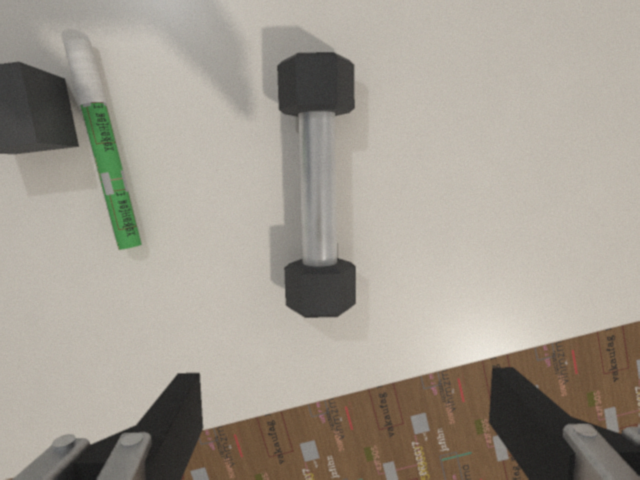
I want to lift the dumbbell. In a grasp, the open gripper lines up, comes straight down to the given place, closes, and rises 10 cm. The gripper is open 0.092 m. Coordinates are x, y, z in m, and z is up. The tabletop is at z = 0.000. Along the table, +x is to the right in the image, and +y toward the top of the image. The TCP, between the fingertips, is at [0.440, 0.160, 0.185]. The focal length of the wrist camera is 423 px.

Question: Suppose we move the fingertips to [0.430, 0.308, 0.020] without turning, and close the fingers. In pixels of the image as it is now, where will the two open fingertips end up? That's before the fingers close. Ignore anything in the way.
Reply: [242, 50] and [384, 49]

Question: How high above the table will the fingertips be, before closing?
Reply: 0.020 m

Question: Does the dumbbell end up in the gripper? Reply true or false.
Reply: false

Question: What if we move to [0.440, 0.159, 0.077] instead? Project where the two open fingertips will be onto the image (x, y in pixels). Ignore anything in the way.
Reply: [250, 300] and [412, 298]

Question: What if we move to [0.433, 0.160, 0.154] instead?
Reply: [204, 358] and [440, 354]

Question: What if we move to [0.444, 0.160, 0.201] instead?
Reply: [203, 431] and [528, 424]
